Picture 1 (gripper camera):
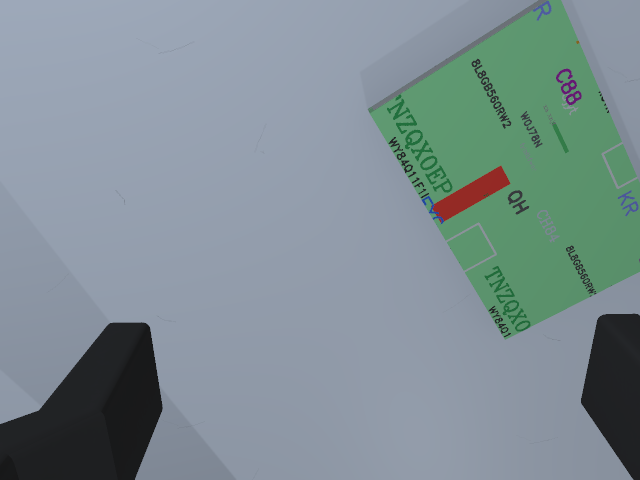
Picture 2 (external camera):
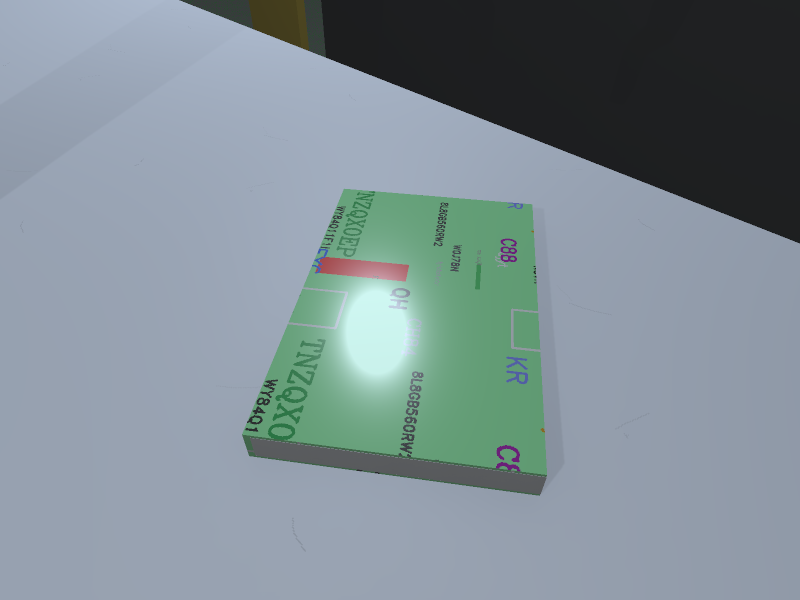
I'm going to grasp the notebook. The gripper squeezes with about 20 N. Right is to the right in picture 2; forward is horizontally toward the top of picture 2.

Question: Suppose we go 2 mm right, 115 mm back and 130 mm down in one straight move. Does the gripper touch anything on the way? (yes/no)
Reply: no
